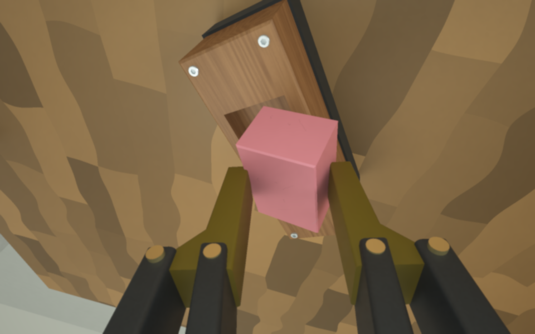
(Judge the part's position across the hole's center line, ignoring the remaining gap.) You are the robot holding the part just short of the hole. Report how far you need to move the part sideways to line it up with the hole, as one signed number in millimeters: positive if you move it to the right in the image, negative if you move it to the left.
-13.6 mm
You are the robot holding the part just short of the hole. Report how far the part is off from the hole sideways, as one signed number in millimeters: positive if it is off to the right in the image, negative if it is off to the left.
+13.6 mm
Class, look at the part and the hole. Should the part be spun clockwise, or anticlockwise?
anticlockwise
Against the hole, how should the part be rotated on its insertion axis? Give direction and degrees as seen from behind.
Anticlockwise 19.8°
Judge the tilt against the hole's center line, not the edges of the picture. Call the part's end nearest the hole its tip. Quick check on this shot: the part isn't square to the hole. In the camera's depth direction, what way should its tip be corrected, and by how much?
Away from the camera, 13.5°
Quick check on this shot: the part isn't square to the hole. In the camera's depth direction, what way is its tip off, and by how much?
Toward the camera, 13.5°
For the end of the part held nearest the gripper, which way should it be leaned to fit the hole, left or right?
right
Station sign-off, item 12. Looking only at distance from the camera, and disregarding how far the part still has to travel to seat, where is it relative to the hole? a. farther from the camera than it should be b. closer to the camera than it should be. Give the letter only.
b
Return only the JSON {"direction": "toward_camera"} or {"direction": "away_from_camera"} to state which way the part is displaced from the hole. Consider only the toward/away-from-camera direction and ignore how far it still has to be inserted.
{"direction": "toward_camera"}
